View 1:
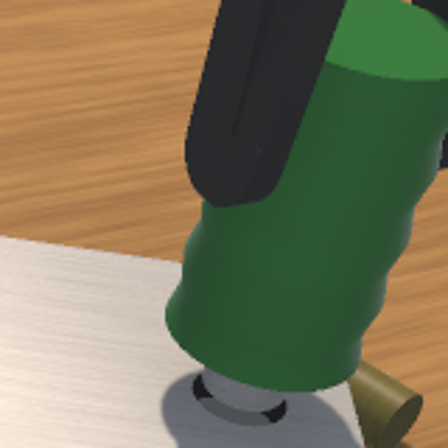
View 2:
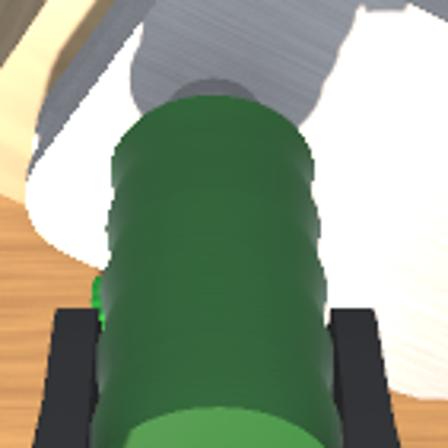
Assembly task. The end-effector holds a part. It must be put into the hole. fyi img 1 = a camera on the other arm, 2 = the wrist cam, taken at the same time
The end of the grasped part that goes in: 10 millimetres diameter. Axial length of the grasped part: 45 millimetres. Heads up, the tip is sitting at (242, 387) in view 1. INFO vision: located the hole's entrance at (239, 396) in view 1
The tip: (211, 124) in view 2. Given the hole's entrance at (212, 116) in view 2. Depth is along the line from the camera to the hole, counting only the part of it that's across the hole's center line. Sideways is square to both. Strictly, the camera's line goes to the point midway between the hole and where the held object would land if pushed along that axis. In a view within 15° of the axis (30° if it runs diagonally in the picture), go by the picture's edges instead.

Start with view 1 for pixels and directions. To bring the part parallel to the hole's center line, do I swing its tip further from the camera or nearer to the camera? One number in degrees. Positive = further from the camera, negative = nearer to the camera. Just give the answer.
0
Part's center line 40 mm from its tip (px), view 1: (355, 73)
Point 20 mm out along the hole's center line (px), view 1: (291, 252)
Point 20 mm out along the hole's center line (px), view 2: (215, 250)
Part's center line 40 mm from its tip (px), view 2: (216, 439)
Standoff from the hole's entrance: 0.12 cm
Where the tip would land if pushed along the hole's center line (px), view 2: (211, 117)
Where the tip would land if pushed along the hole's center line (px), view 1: (239, 395)
